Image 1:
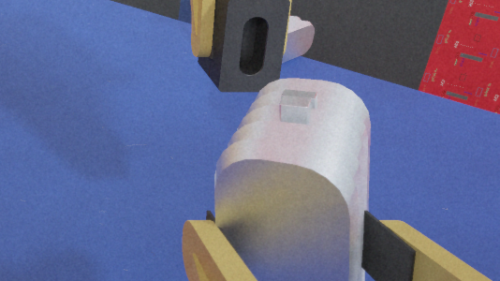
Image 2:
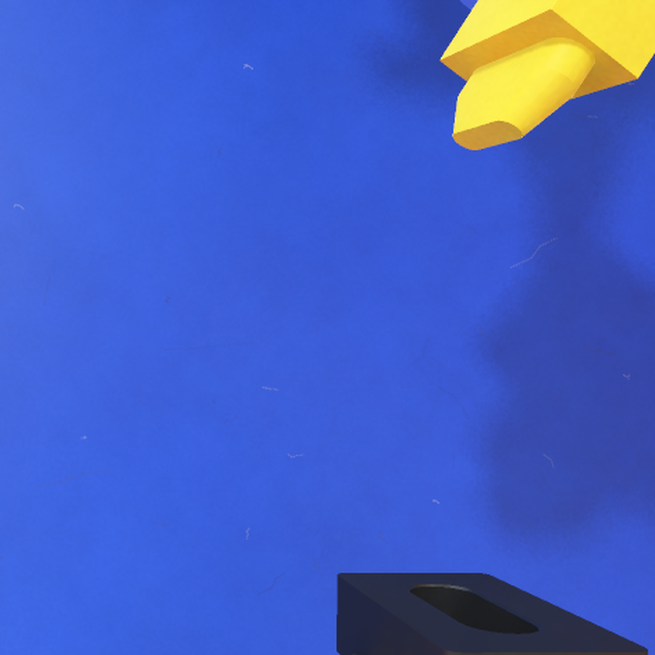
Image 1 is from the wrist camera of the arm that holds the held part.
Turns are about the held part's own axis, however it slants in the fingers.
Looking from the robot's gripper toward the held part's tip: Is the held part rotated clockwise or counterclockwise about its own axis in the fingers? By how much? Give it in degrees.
7 degrees counterclockwise
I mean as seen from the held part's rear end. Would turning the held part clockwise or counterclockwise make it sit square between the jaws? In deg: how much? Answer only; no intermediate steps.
7 degrees clockwise
